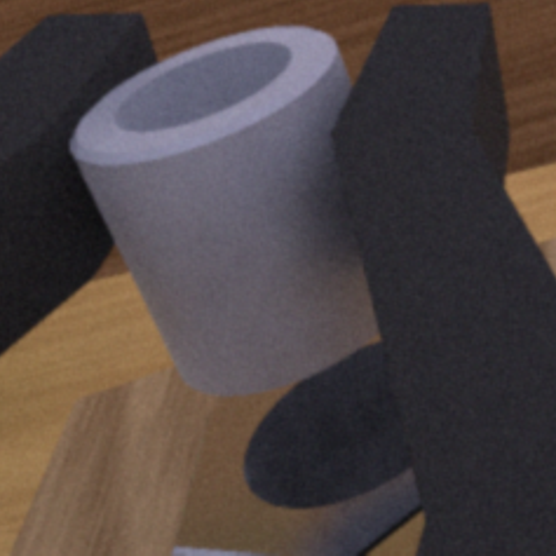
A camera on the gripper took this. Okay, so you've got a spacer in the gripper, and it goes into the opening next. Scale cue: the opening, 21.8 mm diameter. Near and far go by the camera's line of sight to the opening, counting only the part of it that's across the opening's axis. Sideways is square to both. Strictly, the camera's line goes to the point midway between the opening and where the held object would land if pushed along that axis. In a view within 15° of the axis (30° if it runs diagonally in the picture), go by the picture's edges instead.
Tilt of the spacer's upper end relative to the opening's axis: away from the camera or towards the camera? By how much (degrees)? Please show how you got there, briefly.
If it were straight, the spacer would be seen about 61° from end-on
It's seen about 60° from end-on
Its upper end leans 61 - 60 = 1° towards the camera, so its lower end points away from the camera
=> towards, 1°
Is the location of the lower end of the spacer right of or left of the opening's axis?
left
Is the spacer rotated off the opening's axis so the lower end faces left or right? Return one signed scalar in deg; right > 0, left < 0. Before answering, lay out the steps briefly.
Lower end at (300, 307)
20 mm back along its center line: (218, 115)
If it were straight, that would be at (217, 114)
The difference has a component of 0.5 px right
At about 13.11 px/mm, that's 0.5 / 13.11 = 0.0 mm
Its upper end leans asin(0.0 / 20) = 0° that way
=> 0
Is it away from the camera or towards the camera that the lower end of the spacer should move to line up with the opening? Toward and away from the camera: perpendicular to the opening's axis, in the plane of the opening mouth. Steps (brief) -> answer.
Lower end at (300, 307), opening at (360, 415)
Gap along the axis ≈ 13.7 mm
Pushed straight in, it lands at (352, 427)
Its miss has a component of 6.7 px towards the camera
Scale that way ≈ 6.18 px/mm
Offset = 6.7 / 6.18 = 1.1 mm
=> away
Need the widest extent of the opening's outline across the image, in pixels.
254 px
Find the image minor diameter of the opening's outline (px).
133 px
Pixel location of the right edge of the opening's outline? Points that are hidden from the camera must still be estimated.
(467, 356)
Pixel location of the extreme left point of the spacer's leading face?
(177, 368)
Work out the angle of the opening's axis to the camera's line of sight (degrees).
56°
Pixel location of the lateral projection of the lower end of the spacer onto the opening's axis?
(309, 296)
